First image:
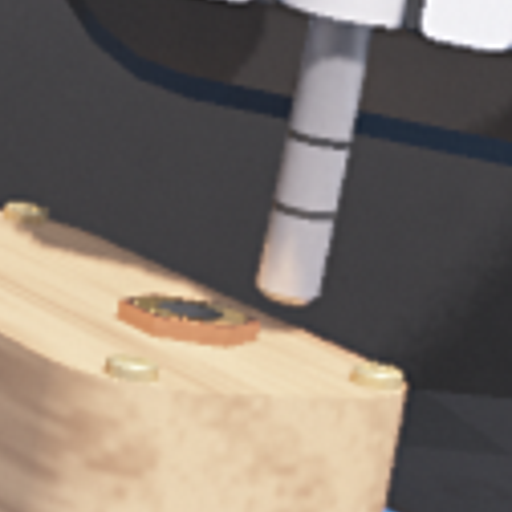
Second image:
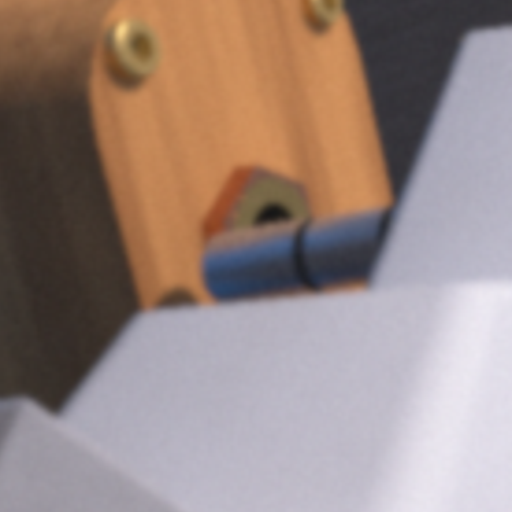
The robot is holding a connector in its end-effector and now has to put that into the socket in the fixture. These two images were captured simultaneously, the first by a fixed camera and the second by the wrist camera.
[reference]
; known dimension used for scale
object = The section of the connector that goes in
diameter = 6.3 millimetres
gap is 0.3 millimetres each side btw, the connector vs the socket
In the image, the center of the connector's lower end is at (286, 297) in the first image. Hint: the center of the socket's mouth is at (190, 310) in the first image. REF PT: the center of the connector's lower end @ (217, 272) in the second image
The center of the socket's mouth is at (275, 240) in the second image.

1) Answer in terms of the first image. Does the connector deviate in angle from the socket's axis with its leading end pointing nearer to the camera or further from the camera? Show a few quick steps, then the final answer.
If it were straight, the connector would be seen about 80° from end-on
It's seen about 77° from end-on
Its back end leans 80 - 77 = 3° nearer to the camera, so its leading end points further from the camera
Final answer: Further
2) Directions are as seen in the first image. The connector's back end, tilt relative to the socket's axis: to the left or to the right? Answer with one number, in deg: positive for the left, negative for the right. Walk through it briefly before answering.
Leading end at (286, 297)
20 mm back along its center line: (324, 107)
If it were straight, that would be at (319, 104)
The difference has a component of 5.4 px to the right
At about 9.94 px/mm, that's 5.4 / 9.94 = 0.5 mm
Its back end leans asin(0.5 / 20) = 1° that way, so its leading end points to the left
Final answer: -1
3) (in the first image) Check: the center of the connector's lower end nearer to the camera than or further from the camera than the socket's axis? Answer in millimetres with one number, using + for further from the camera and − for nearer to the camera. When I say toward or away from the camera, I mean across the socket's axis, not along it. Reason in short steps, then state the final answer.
The first image: leading end at (286, 297), socket at (190, 310)
The second image: leading end at (217, 272), socket at (275, 240)
Let g be the gap along the axis, d the offset away from the first image's camera, and s the offset to the right in the first image
s ≈ 9.4 mm
In the first image it looks 2.9 mm out along the axis: 0.98 g + 0.18 d = 2.9
In the second image it looks 2.2 mm across the axis (down is positive): 0.94 d - 0.33 s = 2.2
Solving: g = 1.9 mm, d = 5.6 mm
Final answer: +5.6
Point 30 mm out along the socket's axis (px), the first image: (239, 14)
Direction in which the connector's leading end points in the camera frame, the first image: [-0.19, 0.94, 0.28]
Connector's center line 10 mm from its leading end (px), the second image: (327, 254)
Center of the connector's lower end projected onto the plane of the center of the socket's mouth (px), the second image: (197, 274)
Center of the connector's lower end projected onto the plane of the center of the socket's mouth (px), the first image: (282, 315)
